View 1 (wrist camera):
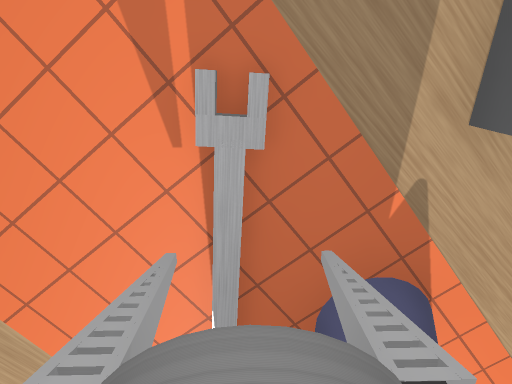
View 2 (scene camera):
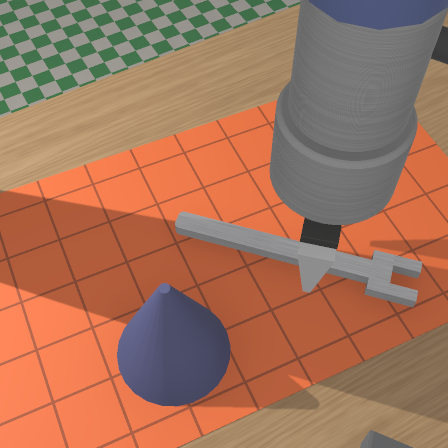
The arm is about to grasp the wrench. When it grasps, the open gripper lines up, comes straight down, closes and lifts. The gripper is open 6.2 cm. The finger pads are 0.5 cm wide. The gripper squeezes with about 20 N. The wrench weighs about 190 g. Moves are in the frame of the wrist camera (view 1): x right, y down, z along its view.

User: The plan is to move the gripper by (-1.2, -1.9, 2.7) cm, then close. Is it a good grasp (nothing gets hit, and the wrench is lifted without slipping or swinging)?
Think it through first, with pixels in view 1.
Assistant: Open fingertips: (166, 209) and (287, 208)
Their height above the table: 0.5 cm
Way in: clear.
The fingers overlap it by 0.4 cm from their tips.
Width at the pads: 1.4 cm
Once gripped, the pads press on it head-on.
Weight: about 190 g
Center of mass: (227, 230), 1.3 cm horizontally from the middle of where it's gripped
The pads can hold that.
Answer: Yes

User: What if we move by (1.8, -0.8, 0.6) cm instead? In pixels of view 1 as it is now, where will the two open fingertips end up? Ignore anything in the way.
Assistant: (221, 237) and (359, 235)

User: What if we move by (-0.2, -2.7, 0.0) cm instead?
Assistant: (171, 195) and (316, 193)

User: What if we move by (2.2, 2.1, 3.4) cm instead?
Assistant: (233, 283) and (348, 281)

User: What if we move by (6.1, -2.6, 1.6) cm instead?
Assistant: (313, 196) and (442, 195)
